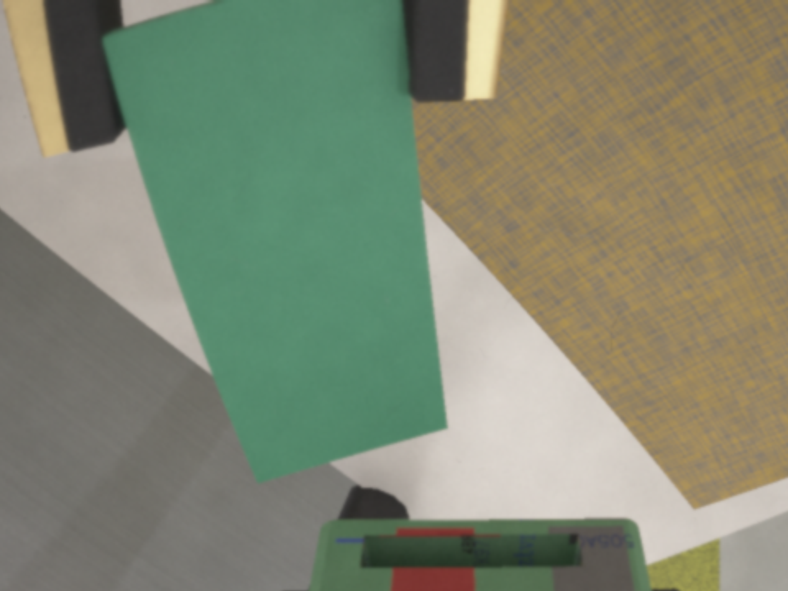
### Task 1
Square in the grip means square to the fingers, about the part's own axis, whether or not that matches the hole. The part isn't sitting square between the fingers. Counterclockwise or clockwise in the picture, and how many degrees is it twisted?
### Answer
Counterclockwise, 5°

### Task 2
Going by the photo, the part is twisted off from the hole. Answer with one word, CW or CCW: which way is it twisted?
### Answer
CCW

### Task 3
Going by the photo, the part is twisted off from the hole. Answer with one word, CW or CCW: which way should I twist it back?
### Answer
CW

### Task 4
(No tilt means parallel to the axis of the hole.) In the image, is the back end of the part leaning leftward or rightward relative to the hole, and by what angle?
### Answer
Leftward, 3°

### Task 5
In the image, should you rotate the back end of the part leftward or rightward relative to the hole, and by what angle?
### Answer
Rightward, 3°

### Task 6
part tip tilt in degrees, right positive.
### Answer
3

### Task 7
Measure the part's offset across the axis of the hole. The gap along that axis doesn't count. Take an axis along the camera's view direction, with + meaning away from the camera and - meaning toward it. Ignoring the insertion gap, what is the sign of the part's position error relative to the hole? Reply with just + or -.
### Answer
+

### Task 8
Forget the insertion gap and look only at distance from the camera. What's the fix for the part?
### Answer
Move it toward the camera.

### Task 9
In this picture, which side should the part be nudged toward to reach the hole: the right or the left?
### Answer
It should be nudged toward the right.

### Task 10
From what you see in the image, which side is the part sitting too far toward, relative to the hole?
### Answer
The left

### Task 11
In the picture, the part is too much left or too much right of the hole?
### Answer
Too much left
